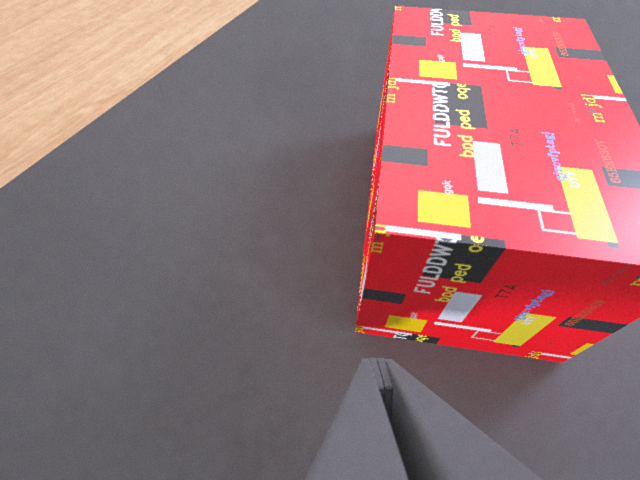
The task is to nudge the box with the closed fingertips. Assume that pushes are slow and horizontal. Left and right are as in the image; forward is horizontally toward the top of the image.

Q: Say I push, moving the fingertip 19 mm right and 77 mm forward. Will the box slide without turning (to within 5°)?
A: No.

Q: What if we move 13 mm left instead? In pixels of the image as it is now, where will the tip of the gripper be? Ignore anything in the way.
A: (335, 382)
